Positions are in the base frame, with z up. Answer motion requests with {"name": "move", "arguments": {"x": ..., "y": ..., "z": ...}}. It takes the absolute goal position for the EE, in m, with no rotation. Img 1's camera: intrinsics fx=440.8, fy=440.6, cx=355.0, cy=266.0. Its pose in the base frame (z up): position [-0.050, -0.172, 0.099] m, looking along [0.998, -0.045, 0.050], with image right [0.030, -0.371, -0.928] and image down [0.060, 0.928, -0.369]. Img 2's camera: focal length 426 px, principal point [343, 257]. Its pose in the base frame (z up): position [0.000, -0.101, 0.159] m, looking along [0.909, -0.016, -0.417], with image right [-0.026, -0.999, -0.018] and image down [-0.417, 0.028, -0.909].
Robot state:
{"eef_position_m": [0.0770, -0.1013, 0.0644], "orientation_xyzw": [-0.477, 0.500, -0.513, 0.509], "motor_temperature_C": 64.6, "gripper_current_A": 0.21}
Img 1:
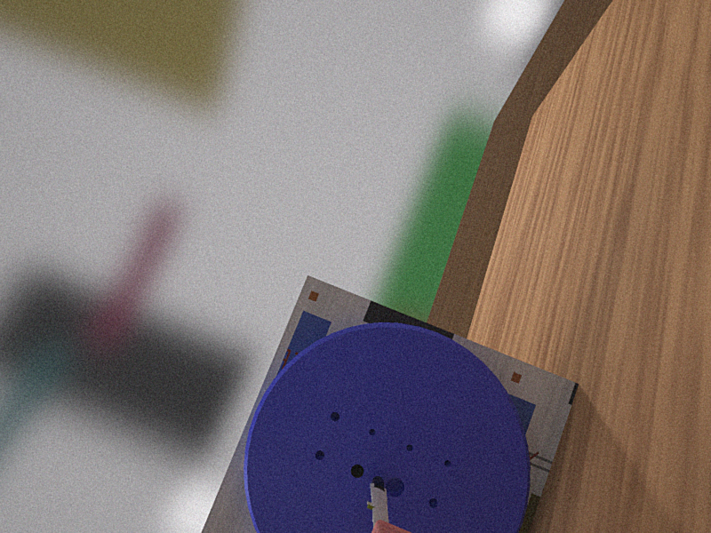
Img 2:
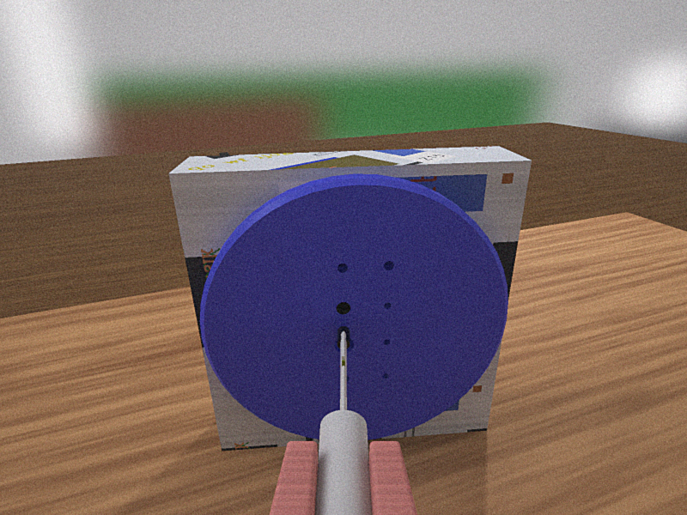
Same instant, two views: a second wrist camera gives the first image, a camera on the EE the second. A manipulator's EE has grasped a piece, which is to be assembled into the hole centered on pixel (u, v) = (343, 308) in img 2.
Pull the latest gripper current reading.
0.21 A
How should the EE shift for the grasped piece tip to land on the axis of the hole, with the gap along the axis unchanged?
{"name": "move", "arguments": {"x": 0.0770, "y": -0.1015, "z": 0.0734}}
